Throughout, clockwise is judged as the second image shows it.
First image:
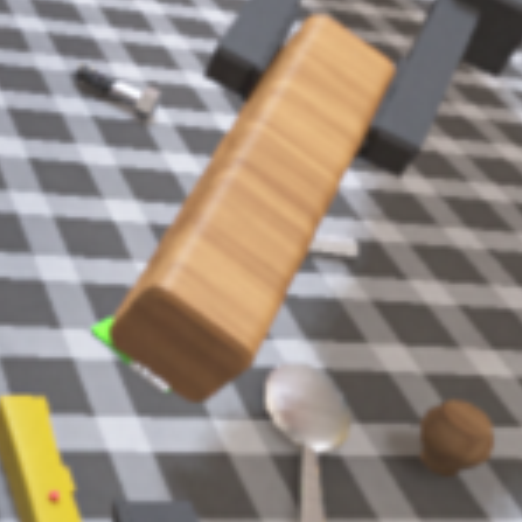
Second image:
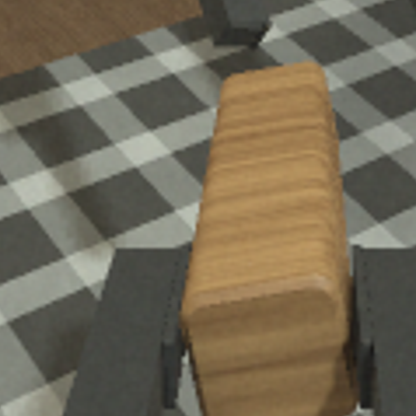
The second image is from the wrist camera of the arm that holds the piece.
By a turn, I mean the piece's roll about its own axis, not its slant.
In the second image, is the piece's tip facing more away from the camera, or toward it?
Away
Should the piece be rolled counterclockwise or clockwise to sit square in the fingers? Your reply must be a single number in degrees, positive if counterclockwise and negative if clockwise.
-10.7
